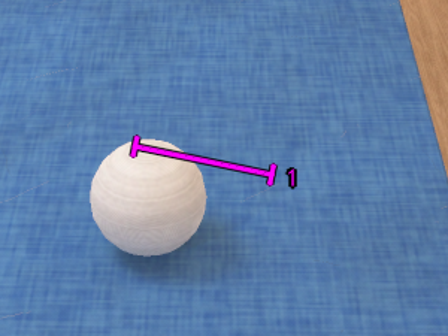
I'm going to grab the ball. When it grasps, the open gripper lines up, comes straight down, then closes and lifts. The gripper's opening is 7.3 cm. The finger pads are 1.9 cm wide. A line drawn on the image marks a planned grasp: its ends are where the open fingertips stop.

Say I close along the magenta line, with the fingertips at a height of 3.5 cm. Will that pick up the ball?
No
